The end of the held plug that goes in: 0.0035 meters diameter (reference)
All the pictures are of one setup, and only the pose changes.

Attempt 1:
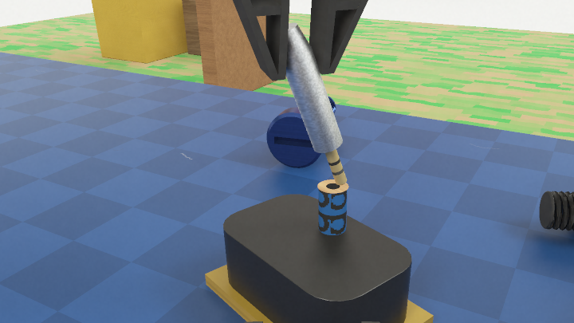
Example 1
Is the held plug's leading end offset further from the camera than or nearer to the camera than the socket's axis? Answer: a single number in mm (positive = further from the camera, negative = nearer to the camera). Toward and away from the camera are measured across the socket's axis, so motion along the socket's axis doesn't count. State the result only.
-2.9
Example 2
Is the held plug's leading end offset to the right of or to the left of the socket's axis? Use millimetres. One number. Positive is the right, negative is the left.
+2.7
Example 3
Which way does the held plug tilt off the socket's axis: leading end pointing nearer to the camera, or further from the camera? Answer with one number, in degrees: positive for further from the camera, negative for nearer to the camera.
+10

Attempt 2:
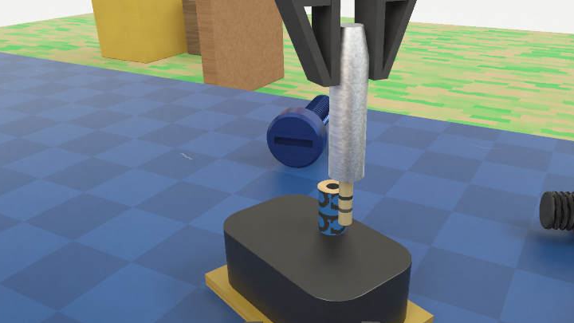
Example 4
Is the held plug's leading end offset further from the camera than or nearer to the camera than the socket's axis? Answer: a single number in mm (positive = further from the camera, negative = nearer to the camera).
-28.2
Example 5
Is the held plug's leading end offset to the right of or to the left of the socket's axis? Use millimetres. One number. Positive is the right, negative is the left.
+3.6
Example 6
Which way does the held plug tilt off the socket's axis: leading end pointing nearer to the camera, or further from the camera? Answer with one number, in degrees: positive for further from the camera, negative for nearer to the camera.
+1

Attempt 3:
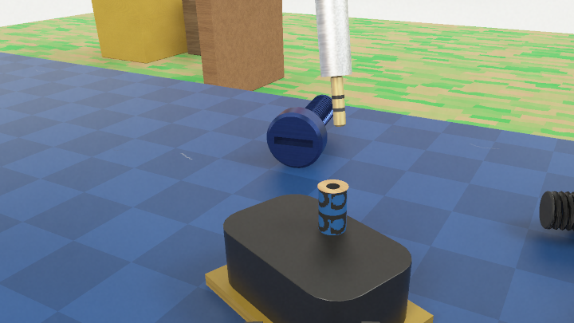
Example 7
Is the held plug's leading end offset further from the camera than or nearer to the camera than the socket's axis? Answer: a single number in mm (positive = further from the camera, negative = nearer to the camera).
-3.7
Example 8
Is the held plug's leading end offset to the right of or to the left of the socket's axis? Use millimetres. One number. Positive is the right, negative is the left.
+1.7
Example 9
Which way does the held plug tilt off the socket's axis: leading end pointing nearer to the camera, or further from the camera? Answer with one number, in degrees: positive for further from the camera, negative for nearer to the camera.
-12

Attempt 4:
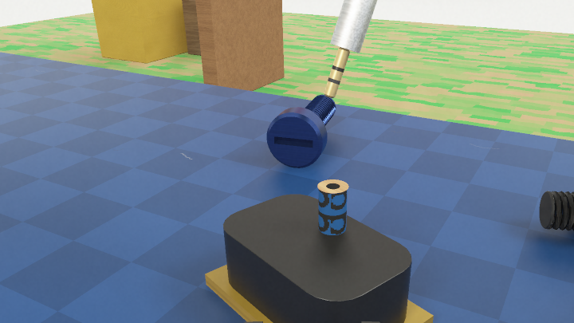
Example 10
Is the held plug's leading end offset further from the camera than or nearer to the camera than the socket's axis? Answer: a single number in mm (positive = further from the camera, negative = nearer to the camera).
+1.6
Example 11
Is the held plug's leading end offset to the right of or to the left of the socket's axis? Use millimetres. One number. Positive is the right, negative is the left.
-1.6
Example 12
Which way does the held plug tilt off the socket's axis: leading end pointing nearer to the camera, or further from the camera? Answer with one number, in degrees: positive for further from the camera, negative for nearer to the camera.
-11

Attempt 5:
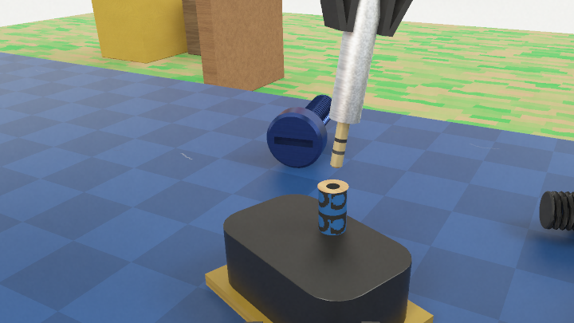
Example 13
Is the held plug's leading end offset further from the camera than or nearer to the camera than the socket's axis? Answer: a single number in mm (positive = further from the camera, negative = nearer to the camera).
-7.8
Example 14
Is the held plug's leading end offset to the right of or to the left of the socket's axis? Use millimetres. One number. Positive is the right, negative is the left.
+0.7
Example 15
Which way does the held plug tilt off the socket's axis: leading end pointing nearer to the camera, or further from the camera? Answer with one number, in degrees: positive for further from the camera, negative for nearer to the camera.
-5
